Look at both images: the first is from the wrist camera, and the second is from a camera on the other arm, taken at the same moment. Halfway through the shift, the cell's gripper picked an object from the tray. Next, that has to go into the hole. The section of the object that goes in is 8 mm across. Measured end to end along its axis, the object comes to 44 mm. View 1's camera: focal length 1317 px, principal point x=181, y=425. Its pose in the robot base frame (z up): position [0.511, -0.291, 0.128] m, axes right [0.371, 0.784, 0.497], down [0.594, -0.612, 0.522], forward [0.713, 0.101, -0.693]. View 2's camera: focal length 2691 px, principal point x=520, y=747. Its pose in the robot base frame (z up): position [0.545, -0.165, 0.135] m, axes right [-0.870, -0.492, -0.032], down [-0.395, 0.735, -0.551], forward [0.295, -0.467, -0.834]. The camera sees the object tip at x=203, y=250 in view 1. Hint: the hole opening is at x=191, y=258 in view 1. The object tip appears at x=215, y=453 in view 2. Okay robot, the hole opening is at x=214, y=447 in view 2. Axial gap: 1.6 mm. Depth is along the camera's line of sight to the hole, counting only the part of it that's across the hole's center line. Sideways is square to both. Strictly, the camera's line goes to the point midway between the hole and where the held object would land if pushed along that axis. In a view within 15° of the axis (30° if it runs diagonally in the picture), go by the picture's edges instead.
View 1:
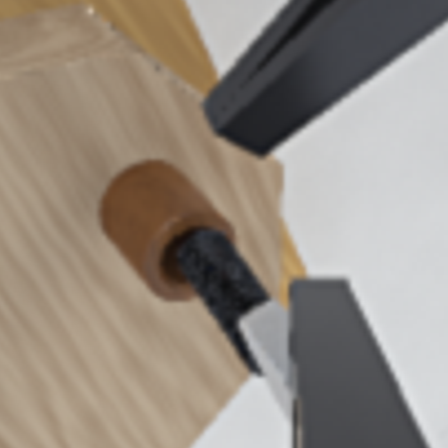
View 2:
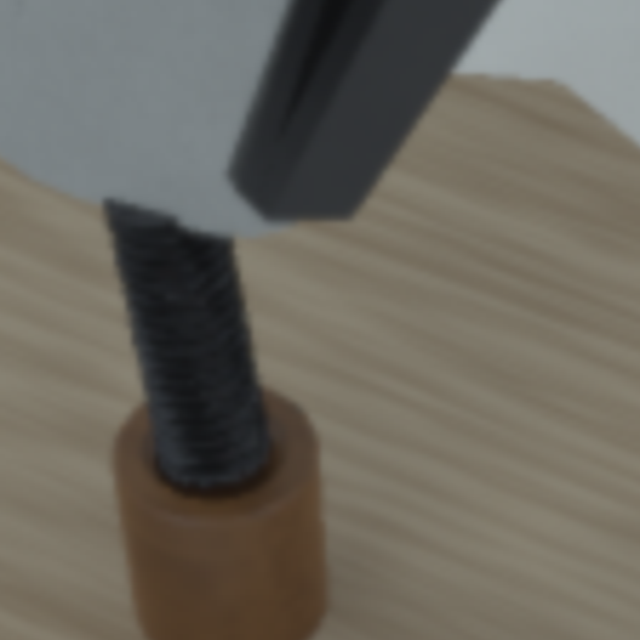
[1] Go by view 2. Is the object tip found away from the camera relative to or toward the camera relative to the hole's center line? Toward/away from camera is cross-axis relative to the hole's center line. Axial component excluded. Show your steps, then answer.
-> View 2: tip at x=215, y=453, hole at x=214, y=447
View 1: tip at x=203, y=250, hole at x=191, y=258
Let g be the gap along the axis, d the offset away from view 2's camera, and s the offset to the right in view 2
s ≈ 0.0 mm
In view 2 it looks -0.4 mm out along the axis: 0.7 g + 0.71 d = -0.4
In view 1 it looks 1.8 mm across the axis (right is positive): -0.89 d - 0.46 s = 1.8
Solving: g = 1.5 mm, d = -2.0 mm
Answer: toward
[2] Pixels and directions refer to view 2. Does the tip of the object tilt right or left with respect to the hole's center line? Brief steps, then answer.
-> Tip at x=215, y=453
30 mm back along its center line: x=137, y=67
If it were straight, that would be at x=176, y=104
The difference has a component of 34.6 px left
At about 16.66 px/mm, that's 34.6 / 16.66 = 2.1 mm
Its back end leans asin(2.1 / 30) = 4° that way, so its tip points right
Answer: right
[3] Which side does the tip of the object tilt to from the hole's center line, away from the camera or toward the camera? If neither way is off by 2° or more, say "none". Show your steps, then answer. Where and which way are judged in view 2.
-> Tip at x=215, y=453
30 mm back along its center line: x=137, y=67
If it were straight, that would be at x=176, y=104
The difference has a component of 45.6 px away from the camera
At about 10.41 px/mm, that's 45.6 / 10.41 = 4.4 mm
Its back end leans asin(4.4 / 30) = 8° that way, so its tip points toward the camera
Answer: toward
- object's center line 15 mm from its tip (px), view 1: x=252, y=322
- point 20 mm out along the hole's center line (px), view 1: x=259, y=334
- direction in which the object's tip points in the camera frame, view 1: [-0.41, -0.69, 0.59]
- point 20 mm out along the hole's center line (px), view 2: x=190, y=229
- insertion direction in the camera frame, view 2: [-0.01, 0.61, 0.79]
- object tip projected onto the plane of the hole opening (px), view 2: x=217, y=468
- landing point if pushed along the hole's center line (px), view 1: x=198, y=245
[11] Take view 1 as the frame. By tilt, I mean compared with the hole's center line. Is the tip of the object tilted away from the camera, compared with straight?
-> No
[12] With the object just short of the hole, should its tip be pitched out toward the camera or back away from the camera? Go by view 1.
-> Back away from the camera
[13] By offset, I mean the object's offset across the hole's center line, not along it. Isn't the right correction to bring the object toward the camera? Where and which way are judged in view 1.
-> No
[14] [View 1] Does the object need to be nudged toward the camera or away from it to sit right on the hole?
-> Away from it
